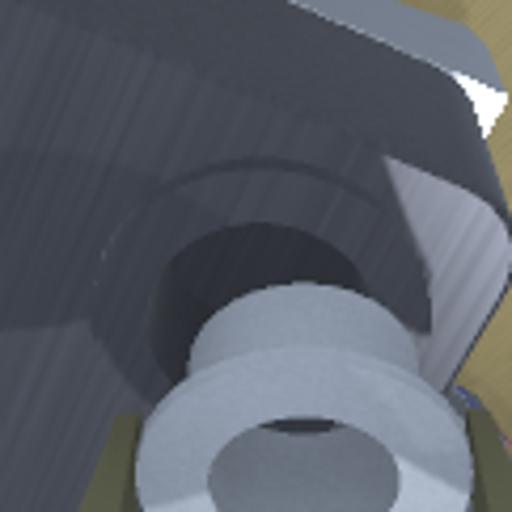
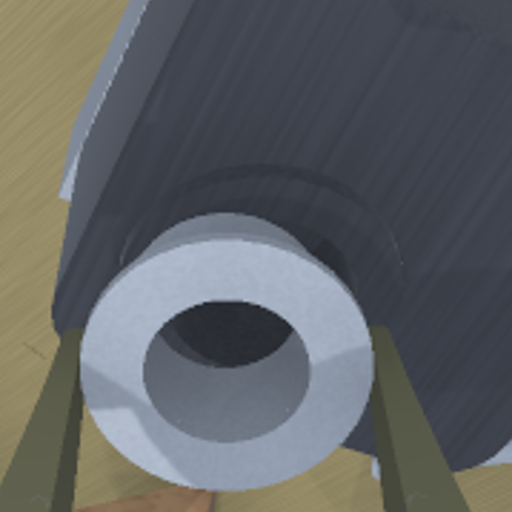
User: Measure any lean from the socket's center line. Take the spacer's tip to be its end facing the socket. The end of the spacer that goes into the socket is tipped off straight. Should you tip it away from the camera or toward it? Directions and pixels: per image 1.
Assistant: away
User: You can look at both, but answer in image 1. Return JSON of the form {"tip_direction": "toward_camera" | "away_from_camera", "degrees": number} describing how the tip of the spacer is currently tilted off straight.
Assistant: {"tip_direction": "toward_camera", "degrees": 11}
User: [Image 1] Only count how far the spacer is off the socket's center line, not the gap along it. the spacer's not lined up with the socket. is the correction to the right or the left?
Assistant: to the left
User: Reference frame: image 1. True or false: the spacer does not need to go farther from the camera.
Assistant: True
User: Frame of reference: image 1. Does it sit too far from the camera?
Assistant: Yes.
